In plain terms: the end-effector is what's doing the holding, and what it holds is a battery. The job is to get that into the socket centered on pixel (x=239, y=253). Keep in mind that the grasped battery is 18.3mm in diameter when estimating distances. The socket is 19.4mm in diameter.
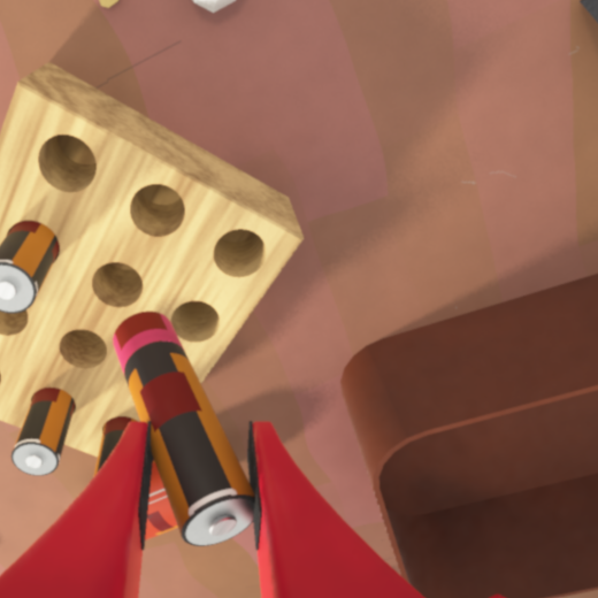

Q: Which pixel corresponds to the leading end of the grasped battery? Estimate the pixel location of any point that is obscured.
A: (142, 334)
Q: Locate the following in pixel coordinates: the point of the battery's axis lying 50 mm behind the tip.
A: (198, 467)
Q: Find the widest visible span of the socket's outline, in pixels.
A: 53 px
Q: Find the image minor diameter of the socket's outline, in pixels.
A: 48 px
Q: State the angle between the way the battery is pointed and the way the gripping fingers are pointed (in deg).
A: 21°
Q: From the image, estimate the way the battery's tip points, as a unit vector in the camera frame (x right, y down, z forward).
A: [-0.33, -0.62, 0.71]
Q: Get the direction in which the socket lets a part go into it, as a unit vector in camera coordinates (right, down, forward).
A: [0.00, -0.55, 0.84]
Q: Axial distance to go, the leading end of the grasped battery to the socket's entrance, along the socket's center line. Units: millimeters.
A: 47.8 mm
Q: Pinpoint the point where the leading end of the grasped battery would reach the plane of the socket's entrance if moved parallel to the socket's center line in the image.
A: (153, 263)
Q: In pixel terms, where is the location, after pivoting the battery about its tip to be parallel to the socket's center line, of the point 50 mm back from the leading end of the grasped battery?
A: (123, 457)
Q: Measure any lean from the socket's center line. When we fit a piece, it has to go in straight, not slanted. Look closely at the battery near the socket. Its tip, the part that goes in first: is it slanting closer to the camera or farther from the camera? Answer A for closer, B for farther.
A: A
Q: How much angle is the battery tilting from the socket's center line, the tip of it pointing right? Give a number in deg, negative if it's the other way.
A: -20
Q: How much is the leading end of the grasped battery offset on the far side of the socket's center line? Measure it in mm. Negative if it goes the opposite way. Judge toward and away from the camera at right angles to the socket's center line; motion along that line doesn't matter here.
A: 4.5
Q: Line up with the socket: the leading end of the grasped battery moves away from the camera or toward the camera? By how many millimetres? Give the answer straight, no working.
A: Toward, 4.5 mm
